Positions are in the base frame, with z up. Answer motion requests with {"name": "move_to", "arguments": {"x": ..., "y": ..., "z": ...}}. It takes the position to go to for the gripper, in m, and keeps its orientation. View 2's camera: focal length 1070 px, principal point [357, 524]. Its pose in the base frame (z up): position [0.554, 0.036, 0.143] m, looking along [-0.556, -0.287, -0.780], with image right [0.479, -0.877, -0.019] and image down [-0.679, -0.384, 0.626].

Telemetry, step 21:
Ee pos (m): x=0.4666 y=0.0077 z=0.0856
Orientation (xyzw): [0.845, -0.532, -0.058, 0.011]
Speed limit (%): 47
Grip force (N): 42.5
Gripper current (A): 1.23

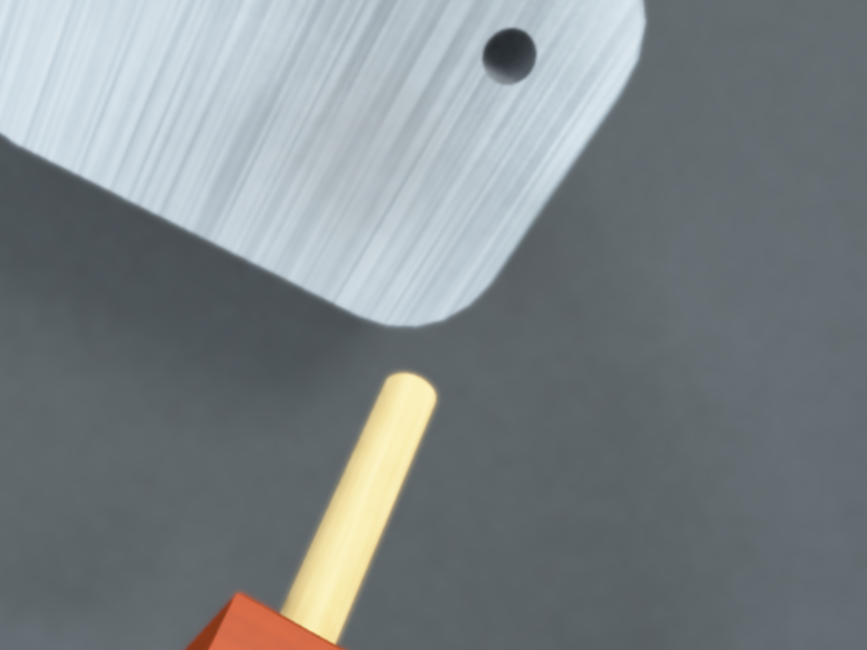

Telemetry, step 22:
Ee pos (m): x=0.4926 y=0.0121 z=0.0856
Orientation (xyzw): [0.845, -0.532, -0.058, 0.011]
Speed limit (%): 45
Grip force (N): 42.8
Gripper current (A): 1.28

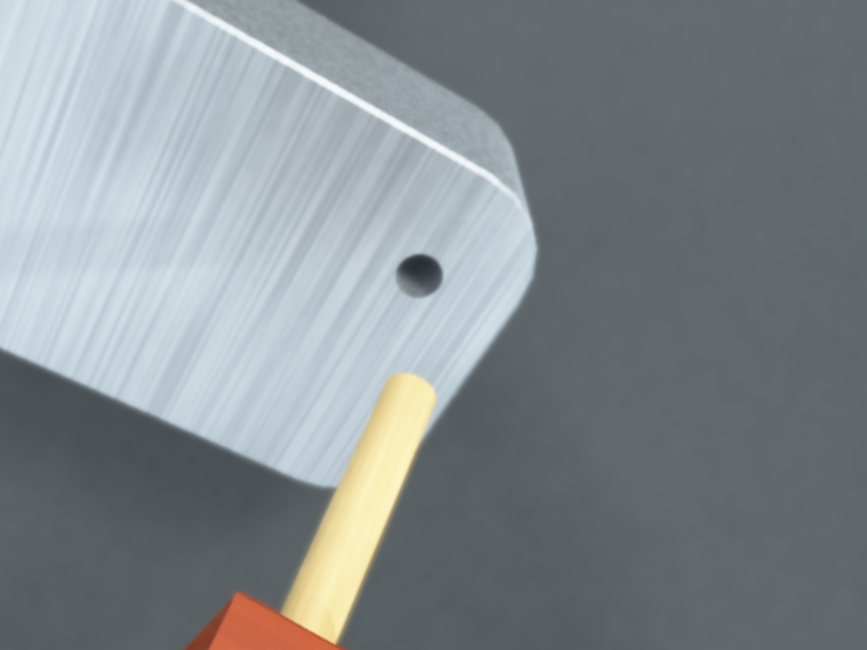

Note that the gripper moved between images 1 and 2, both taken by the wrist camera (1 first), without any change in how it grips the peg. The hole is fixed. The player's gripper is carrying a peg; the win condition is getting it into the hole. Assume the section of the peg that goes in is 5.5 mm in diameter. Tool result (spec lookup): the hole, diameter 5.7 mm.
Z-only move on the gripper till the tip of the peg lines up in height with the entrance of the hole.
{"name": "move_to", "arguments": {"x": 0.4926, "y": 0.0121, "z": 0.0607}}
